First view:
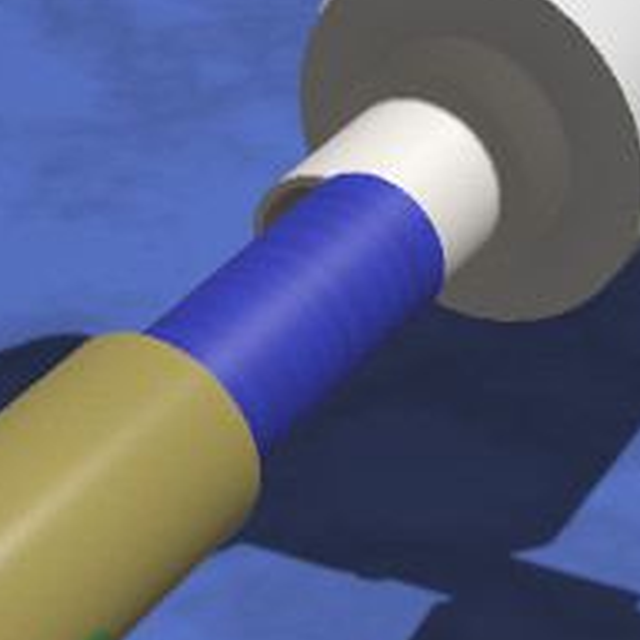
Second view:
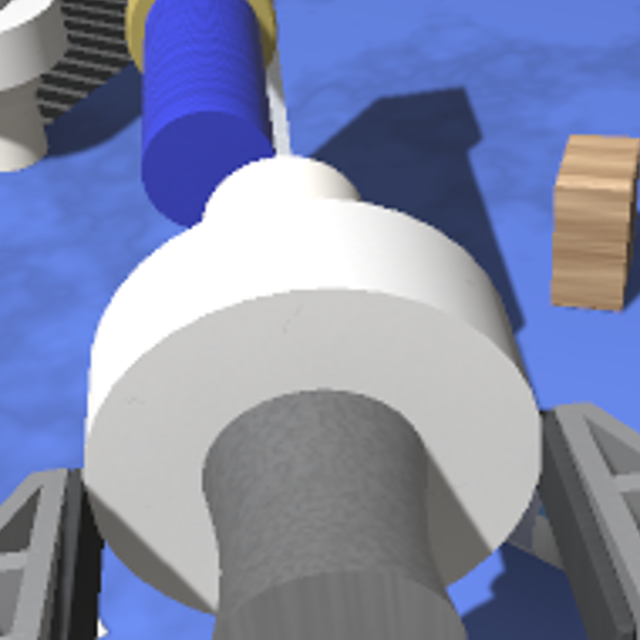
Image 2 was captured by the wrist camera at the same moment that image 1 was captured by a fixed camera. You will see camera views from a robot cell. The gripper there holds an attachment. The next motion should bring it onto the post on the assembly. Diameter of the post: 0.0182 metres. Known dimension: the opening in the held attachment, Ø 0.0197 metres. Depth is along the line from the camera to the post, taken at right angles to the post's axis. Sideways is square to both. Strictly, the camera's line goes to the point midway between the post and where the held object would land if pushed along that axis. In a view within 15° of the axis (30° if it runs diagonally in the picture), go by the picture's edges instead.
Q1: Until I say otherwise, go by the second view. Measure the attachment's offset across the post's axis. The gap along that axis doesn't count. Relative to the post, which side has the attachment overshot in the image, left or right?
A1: Right
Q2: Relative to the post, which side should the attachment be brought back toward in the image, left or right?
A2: Left
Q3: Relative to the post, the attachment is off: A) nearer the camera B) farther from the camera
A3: B
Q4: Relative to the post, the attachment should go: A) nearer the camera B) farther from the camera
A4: A
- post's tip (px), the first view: [373, 246]
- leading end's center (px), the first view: [332, 263]
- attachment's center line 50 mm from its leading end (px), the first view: [531, 88]
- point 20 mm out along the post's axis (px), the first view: [459, 170]
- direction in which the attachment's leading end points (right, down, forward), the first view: [-0.48, 0.53, -0.70]
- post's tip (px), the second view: [209, 173]
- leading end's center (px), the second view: [284, 229]
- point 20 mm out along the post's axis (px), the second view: [214, 256]
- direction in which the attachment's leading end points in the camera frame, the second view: [-0.08, -0.67, 0.74]
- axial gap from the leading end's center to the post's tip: 5 mm
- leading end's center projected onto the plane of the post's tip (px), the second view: [282, 208]
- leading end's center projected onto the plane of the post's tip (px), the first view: [309, 283]
